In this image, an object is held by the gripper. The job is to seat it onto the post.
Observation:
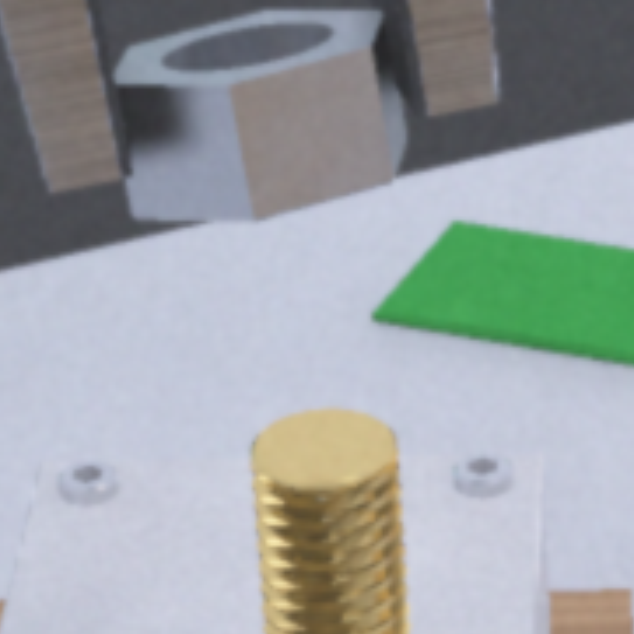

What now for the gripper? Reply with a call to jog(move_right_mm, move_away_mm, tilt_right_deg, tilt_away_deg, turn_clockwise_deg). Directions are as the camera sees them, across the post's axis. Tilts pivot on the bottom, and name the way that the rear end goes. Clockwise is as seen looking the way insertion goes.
jog(2.3, 6.8, 6, -12, 0)

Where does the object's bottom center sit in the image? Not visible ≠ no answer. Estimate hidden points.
[272, 180]

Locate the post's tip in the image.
[323, 443]

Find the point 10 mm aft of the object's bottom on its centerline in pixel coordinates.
[248, 49]

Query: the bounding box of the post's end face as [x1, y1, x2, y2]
[250, 406, 396, 482]

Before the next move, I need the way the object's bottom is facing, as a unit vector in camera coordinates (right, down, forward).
[0.16, 0.93, 0.32]

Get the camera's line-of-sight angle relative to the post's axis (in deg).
59

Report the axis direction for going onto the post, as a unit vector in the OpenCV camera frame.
[0.04, 0.86, 0.51]

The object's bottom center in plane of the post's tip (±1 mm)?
No

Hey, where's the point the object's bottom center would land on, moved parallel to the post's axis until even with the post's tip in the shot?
[296, 491]

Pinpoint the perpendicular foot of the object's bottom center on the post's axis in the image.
[301, 137]

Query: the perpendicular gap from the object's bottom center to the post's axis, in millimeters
7
